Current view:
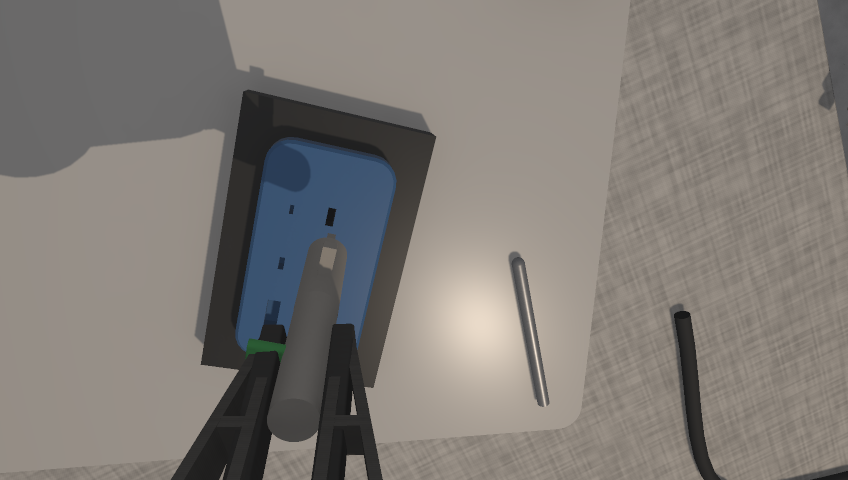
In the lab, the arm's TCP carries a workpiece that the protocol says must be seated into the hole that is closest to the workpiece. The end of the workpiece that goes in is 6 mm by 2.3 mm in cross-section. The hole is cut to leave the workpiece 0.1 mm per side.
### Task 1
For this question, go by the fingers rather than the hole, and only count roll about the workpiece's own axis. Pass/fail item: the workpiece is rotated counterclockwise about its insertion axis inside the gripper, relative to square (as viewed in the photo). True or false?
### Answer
False
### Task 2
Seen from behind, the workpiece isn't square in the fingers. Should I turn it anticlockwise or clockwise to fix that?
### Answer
anticlockwise
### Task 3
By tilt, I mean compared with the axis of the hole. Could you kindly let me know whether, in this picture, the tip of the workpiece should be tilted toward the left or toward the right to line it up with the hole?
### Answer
The tip should be tilted toward the left.
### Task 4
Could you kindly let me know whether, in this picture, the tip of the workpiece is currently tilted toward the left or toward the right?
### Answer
The tip is tilted toward the right.
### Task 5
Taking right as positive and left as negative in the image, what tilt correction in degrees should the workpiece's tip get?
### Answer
-6°
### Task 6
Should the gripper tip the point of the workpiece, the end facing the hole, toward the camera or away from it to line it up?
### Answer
Away from it
